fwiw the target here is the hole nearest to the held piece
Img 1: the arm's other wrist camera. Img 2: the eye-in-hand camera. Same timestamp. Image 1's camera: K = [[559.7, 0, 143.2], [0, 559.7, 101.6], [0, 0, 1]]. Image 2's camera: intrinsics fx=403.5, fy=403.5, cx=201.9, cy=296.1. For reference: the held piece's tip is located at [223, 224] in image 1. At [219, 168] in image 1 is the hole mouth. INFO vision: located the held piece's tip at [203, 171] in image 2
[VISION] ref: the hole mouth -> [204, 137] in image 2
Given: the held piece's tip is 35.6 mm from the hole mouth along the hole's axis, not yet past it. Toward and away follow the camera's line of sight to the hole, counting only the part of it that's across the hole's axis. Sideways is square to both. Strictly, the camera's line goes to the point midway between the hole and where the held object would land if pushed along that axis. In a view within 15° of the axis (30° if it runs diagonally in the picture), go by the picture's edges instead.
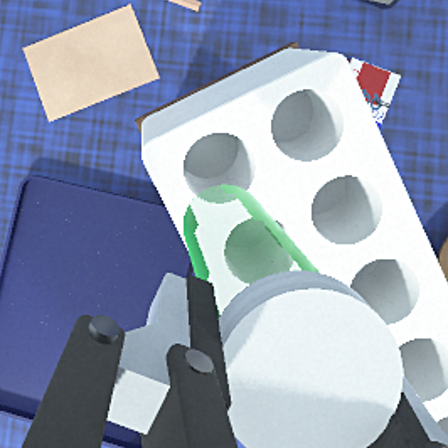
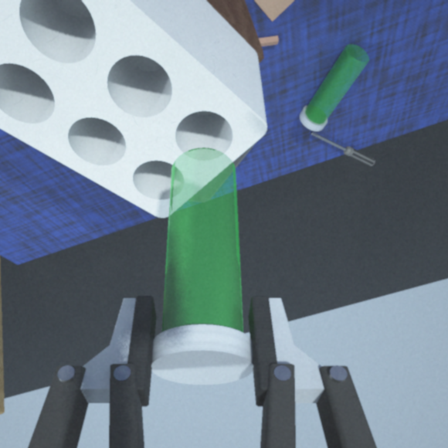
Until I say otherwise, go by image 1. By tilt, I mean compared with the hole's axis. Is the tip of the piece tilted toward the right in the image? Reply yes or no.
no
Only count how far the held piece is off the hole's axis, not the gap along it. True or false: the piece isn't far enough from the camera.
False
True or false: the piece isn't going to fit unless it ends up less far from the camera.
True
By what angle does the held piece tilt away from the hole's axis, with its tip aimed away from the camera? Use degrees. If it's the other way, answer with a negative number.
1
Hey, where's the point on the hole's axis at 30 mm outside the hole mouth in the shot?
[232, 190]
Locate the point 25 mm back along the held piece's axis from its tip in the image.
[239, 252]
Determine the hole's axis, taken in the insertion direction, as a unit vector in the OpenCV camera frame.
[-0.01, -0.12, 0.99]
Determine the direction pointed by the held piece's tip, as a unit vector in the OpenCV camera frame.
[-0.03, -0.09, 1.00]
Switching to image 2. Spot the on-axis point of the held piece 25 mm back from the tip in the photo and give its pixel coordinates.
[203, 219]
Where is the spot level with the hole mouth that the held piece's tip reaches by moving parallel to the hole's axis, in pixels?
[203, 118]
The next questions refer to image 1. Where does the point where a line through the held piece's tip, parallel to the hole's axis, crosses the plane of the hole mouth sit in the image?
[209, 192]
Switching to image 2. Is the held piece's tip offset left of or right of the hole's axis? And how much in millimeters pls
0 mm
